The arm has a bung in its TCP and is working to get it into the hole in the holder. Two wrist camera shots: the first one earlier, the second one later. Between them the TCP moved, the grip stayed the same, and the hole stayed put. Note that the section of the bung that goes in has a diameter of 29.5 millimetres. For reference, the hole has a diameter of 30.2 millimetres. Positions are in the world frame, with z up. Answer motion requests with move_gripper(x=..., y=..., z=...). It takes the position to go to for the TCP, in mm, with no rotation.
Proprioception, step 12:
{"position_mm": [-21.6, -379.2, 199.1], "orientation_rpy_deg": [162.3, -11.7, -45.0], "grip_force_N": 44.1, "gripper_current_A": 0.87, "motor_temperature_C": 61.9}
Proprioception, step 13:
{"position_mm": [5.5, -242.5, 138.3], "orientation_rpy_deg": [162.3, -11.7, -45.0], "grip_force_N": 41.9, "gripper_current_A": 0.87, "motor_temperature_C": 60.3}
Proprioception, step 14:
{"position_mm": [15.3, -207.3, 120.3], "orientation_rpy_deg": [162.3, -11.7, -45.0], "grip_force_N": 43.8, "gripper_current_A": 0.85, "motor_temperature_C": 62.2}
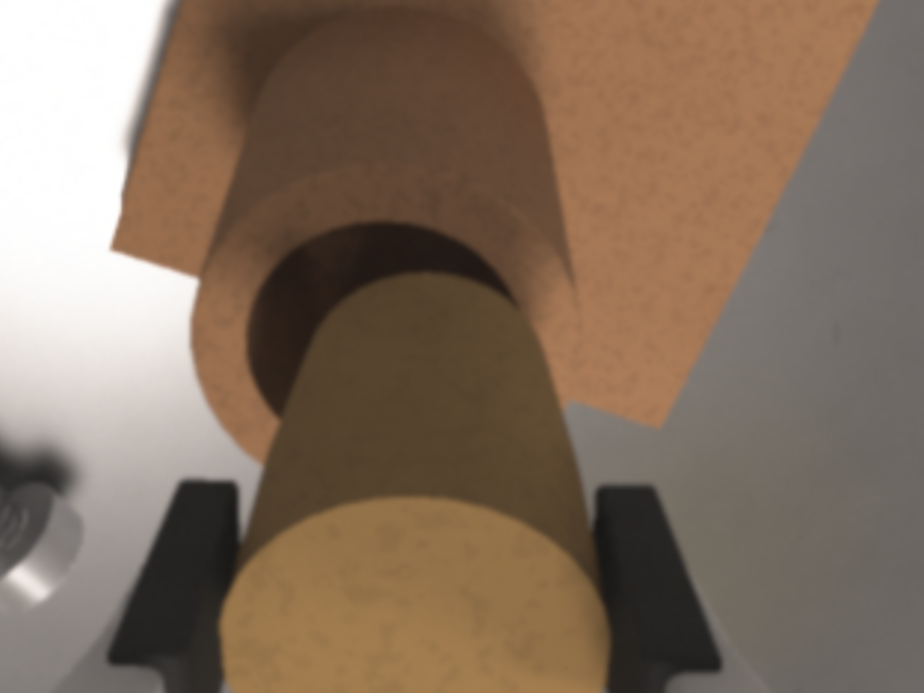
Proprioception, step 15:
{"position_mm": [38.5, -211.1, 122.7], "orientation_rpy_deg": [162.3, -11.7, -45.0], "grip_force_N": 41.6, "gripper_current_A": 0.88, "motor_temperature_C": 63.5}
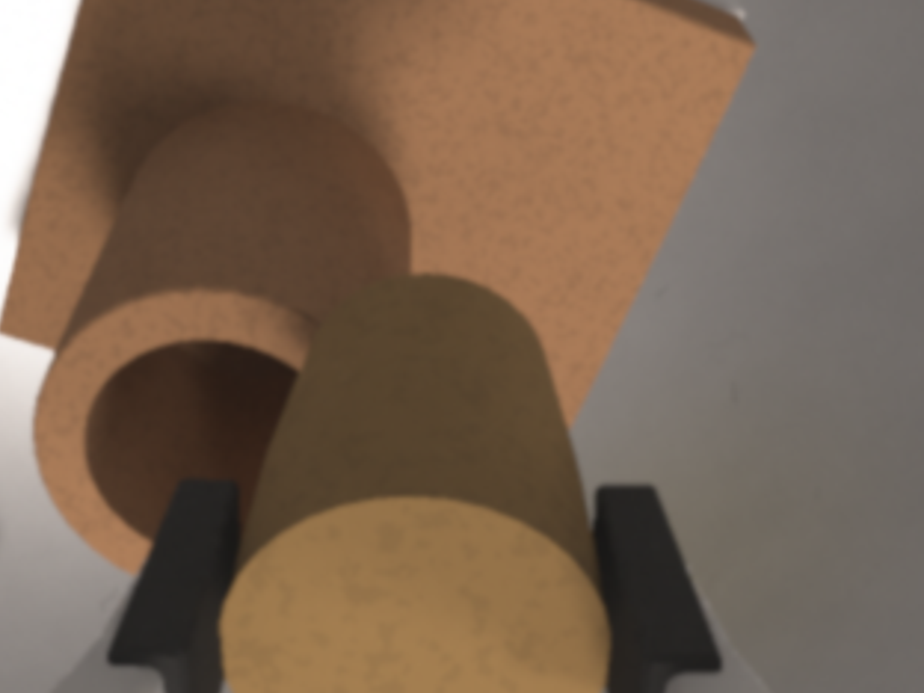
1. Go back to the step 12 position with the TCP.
move_gripper(x=-21.6, y=-379.2, z=199.1)

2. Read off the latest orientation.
[162.3, -11.7, -45.0]
